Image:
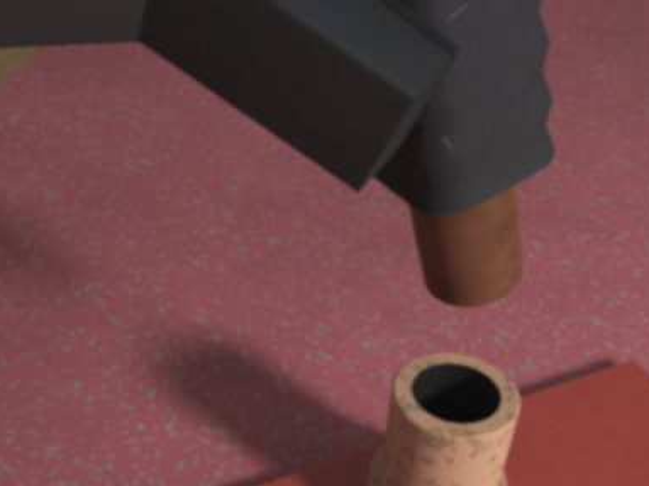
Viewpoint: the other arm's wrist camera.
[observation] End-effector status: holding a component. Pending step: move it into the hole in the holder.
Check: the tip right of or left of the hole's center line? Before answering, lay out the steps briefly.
Tip at (473,275), hole at (456,392)
Gap along the axis ≈ 24.7 mm
Pushed straight in, it lands at (448,398)
Its miss has a component of 6.6 px left
Scale that way ≈ 5.99 px/mm
Offset = 6.6 / 5.99 = 1.1 mm
Answer: left

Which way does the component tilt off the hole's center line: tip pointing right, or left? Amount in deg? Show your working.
Tip at (473,275)
30 mm back along its center line: (446,87)
If it were straight, that would be at (515,73)
The difference has a component of 63.7 px left
At about 8.12 px/mm, that's 63.7 / 8.12 = 7.8 mm
Its upper end leans asin(7.8 / 30) = 15° that way, so its tip points right
Answer: 15° right

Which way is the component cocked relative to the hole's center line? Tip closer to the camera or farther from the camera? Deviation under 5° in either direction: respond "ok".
farther

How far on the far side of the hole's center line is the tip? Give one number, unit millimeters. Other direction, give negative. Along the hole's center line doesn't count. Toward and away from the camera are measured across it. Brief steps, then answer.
Tip at (473,275), hole at (456,392)
Gap along the axis ≈ 24.7 mm
Pushed straight in, it lands at (448,398)
Its miss has a component of 7.3 px closer to the camera
Scale that way ≈ 3.89 px/mm
Offset = 7.3 / 3.89 = 1.9 mm
Answer: -1.9
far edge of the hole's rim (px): (462,364)
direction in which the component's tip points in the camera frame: [0.22, 0.66, 0.72]
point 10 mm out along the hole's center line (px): (466,346)
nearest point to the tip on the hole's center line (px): (482,269)
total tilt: 17°
